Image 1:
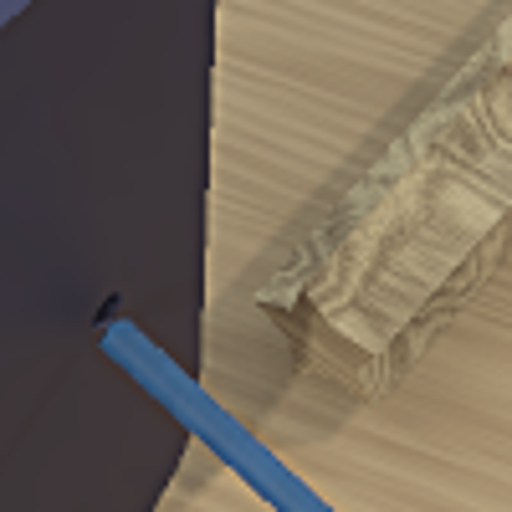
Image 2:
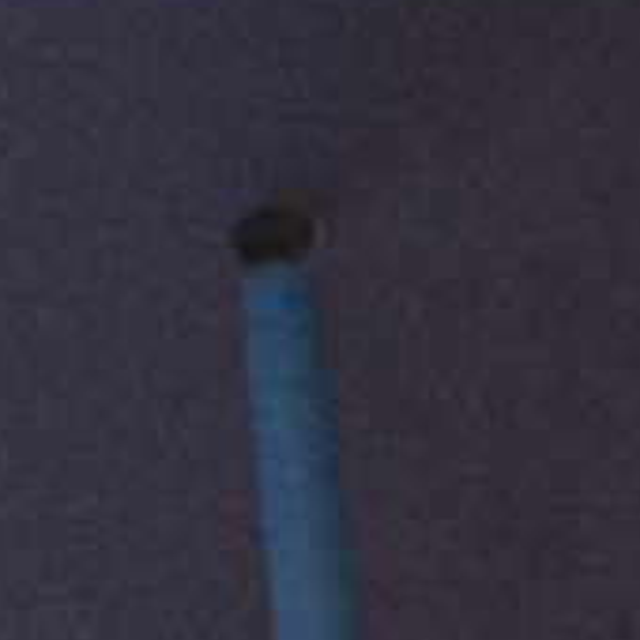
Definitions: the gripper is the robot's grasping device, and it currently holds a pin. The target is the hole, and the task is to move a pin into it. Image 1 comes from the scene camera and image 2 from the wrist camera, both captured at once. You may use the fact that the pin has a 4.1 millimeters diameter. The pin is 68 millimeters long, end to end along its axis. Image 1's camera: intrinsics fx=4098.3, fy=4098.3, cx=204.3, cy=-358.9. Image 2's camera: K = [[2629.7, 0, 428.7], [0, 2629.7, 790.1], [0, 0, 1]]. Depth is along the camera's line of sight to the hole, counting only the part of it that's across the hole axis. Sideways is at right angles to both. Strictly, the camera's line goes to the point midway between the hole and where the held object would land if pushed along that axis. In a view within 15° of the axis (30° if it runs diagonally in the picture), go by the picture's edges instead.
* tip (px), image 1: [110, 330]
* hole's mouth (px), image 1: [107, 311]
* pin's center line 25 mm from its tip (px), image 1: [278, 485]
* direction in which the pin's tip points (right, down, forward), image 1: [-0.71, -0.58, 0.39]
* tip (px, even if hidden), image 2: [280, 284]
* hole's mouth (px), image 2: [277, 241]
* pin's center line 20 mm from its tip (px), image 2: [311, 561]
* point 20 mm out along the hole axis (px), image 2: [279, 497]
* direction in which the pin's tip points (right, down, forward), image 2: [-0.11, -0.80, 0.59]
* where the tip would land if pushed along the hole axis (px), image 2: [280, 263]
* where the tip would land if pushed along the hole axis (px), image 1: [98, 320]
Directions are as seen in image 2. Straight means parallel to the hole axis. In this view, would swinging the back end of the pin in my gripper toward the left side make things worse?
No
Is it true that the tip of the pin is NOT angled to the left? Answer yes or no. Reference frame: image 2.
no
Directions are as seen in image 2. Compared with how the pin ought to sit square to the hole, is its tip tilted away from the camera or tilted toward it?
Toward it
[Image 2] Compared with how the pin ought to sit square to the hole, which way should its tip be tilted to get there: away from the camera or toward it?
Away from the camera
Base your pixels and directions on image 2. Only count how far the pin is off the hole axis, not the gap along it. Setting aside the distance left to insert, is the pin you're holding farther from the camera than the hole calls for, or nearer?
Farther
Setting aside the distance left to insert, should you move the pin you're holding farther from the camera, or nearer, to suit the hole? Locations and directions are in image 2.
Nearer
